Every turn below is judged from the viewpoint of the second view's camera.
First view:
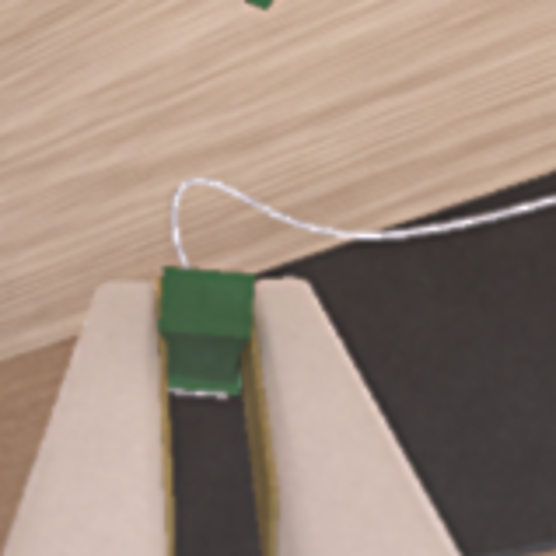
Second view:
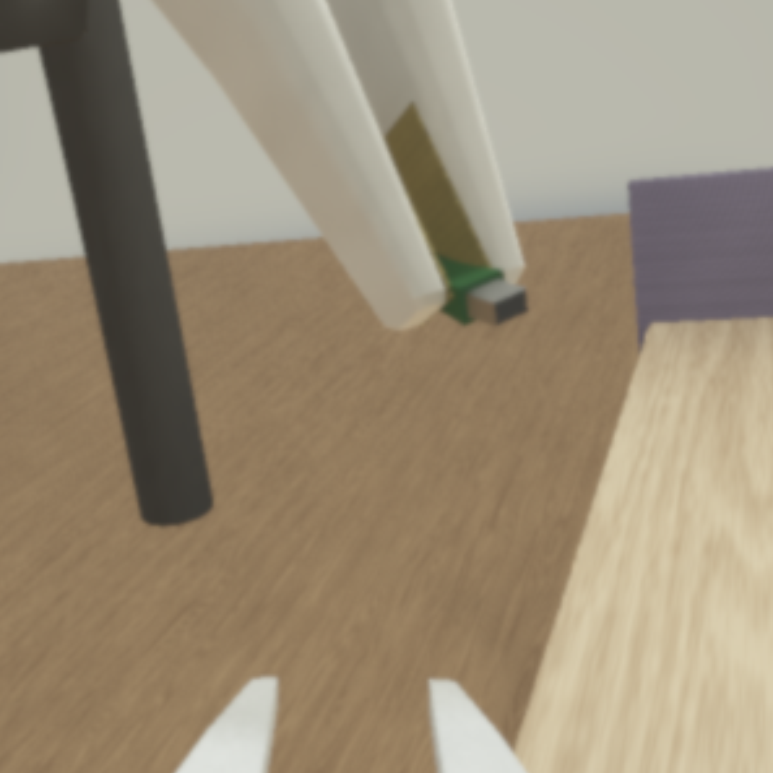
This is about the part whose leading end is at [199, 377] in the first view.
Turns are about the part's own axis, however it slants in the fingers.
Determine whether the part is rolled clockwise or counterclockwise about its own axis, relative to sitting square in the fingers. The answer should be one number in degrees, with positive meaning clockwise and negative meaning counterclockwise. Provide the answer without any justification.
-6
